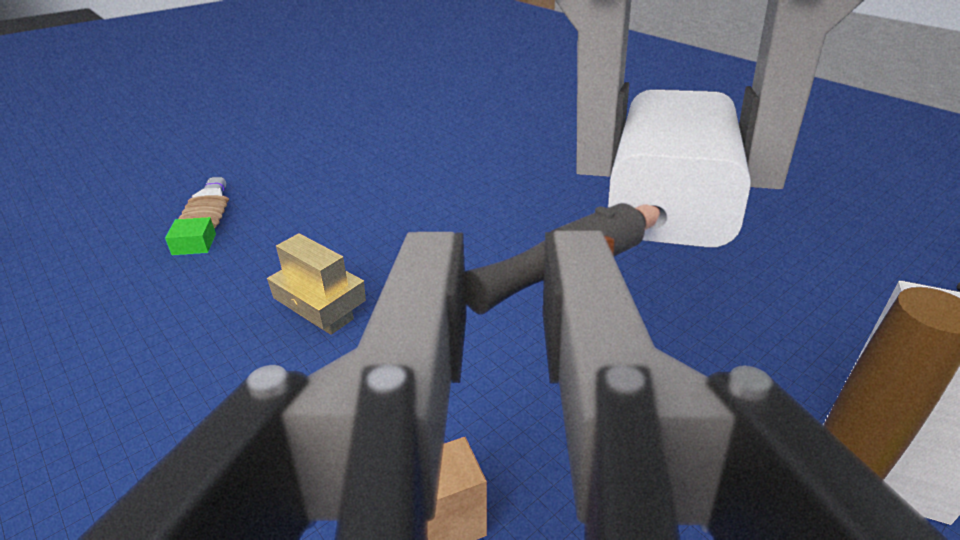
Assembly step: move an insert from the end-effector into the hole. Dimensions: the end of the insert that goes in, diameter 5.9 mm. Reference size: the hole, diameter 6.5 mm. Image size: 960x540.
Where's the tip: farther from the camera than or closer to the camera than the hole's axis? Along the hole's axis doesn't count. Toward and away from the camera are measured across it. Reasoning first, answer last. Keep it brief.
Tip at (654, 212), hole at (653, 217)
Gap along the axis ≈ 0.9 mm
Pushed straight in, it lands at (654, 210)
Its miss has a component of 6.4 px closer to the camera
Scale that way ≈ 3.7 px/mm
Offset = 6.4 / 3.7 = 1.7 mm
=> closer

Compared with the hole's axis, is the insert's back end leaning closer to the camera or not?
yes

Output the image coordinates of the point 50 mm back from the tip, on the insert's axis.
(498, 281)

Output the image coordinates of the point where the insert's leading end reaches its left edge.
(649, 210)

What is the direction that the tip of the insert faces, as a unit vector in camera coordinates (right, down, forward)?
[0.77, -0.33, 0.55]

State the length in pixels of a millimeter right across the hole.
4.2

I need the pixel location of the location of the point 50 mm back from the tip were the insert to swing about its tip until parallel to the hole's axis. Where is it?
(640, 338)

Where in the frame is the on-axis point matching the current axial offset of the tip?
(653, 218)
